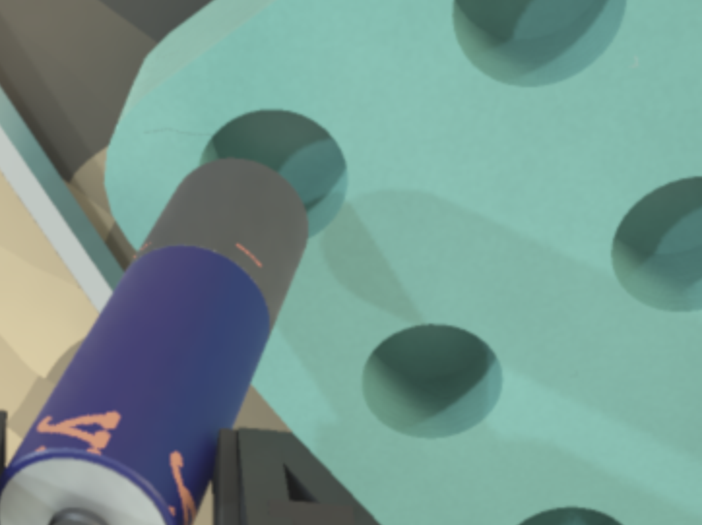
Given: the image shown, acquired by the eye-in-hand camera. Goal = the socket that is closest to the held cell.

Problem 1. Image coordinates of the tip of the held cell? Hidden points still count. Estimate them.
[238, 223]
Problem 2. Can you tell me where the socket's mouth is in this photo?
[272, 180]
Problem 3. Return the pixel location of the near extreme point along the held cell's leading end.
[250, 158]
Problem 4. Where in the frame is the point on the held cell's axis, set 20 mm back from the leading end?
[188, 323]
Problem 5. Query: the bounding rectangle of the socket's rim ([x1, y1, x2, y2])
[197, 109, 347, 246]
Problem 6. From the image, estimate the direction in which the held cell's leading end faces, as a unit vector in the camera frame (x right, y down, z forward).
[0.29, -0.58, 0.77]
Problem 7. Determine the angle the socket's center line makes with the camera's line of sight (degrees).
26.2
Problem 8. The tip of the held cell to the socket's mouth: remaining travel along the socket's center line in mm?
9 mm
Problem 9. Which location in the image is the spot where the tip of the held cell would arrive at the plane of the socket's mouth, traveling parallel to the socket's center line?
[247, 181]
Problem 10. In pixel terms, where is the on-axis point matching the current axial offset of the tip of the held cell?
[264, 222]
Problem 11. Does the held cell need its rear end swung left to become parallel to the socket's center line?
No
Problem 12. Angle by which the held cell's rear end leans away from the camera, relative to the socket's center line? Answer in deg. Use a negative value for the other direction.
0.0
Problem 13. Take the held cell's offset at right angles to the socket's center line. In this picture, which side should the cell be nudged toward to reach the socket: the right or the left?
It should be nudged toward the right.
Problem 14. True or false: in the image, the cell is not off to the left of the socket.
False
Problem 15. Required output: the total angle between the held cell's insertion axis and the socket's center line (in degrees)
7.5
